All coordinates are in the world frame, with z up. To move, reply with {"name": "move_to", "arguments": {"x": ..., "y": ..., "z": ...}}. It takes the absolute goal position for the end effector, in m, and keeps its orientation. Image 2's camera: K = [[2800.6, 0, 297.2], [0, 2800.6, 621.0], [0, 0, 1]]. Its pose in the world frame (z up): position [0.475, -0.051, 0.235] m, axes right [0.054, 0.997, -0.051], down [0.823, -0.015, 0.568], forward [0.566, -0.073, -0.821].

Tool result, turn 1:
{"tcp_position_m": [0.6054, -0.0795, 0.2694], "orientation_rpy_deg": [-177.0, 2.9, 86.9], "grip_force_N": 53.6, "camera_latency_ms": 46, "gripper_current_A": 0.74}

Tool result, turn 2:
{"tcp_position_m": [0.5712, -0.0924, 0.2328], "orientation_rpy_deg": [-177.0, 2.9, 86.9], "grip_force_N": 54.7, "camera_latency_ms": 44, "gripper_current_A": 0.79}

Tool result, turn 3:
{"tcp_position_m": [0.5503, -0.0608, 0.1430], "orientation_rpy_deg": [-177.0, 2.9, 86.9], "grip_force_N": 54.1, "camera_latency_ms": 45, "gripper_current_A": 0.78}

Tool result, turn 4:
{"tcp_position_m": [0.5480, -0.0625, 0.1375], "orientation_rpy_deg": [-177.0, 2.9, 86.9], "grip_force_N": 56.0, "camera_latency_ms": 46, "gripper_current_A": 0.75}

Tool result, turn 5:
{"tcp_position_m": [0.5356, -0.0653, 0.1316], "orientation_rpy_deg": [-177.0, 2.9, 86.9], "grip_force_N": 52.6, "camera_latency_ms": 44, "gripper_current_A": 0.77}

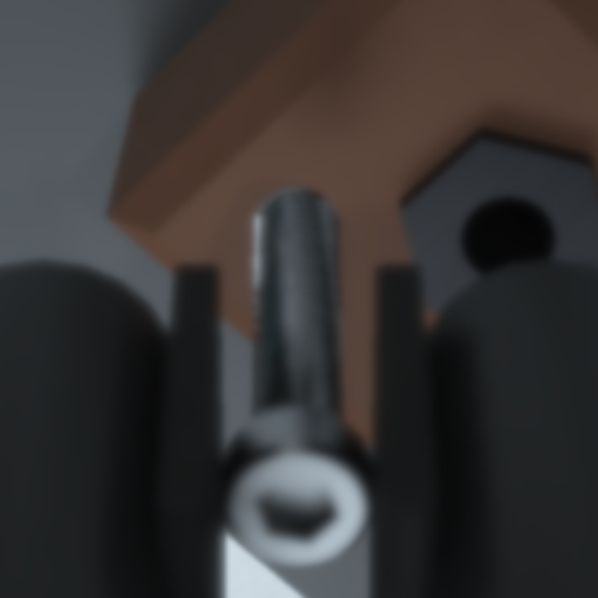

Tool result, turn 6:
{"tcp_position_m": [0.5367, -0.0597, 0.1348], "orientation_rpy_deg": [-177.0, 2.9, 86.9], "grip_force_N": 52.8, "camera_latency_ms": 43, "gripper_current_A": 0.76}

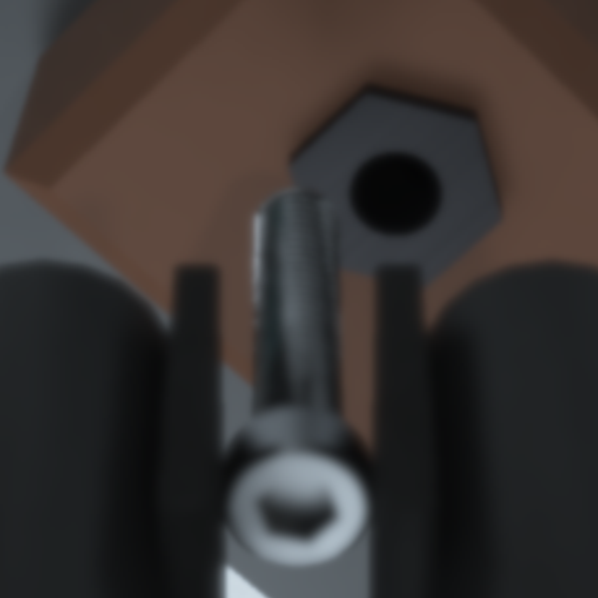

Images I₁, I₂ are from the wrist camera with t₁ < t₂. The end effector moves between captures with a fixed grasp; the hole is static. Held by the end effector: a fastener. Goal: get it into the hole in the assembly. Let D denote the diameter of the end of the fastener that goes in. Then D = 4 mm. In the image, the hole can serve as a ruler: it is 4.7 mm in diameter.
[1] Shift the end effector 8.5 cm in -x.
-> {"name": "move_to", "arguments": {"x": 0.4517, "y": -0.0597, "z": 0.1348}}
